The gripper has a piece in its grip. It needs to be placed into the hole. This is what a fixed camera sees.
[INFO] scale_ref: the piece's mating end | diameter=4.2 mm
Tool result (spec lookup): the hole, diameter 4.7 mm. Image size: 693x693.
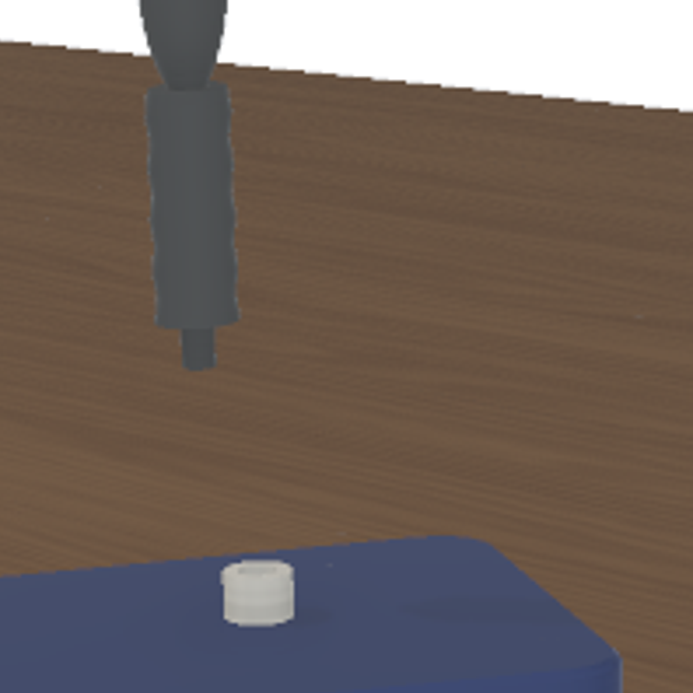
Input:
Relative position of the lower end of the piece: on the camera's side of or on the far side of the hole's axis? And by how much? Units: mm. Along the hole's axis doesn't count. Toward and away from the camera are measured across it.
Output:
6.0 mm to the far side
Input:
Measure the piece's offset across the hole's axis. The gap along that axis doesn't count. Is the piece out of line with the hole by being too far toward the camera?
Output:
No
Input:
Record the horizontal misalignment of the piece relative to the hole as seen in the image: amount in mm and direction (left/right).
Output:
6.2 mm left
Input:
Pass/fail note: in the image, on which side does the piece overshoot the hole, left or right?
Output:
Left
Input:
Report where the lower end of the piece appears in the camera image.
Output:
(199, 366)
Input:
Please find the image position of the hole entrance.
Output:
(257, 570)
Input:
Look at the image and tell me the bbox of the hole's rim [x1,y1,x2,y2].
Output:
[238, 564, 277, 575]
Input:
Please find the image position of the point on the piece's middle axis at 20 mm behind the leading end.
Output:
(192, 204)
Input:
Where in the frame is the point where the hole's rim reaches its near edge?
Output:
(258, 575)
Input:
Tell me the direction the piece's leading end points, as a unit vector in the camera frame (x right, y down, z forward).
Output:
[0.08, 0.96, 0.28]
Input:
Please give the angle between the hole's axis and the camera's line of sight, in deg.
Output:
74
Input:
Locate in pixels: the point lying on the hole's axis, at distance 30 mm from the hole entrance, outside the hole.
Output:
(250, 328)
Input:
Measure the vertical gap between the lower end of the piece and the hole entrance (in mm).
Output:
24.3
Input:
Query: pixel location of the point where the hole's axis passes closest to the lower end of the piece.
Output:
(251, 375)
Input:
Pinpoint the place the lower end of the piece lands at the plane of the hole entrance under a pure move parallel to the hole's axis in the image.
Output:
(206, 559)
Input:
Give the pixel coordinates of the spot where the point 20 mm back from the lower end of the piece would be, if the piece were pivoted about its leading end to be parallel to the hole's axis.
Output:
(193, 204)
